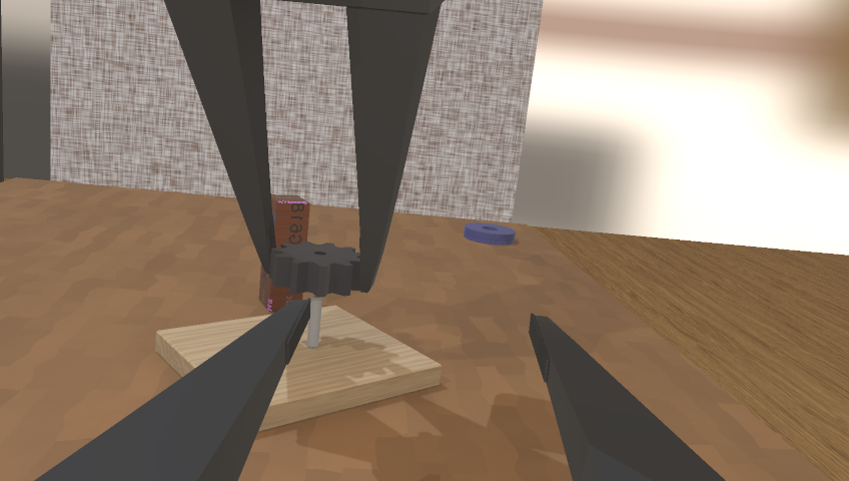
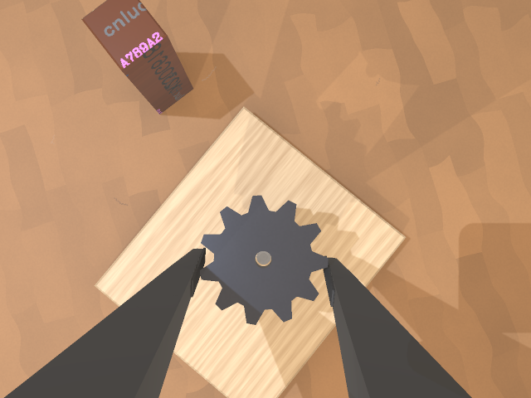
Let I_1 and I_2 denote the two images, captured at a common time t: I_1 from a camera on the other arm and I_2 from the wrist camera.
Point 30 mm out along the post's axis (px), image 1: (322, 231)
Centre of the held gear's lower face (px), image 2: (263, 258)
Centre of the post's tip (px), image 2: (263, 257)
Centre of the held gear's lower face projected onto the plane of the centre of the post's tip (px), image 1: (316, 296)
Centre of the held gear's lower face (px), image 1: (317, 282)
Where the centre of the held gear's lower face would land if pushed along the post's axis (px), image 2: (263, 257)
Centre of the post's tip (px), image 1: (316, 296)
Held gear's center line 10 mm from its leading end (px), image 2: (263, 259)
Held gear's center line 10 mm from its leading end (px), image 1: (319, 260)
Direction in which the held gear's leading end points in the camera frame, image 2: [0.00, 0.08, 1.00]
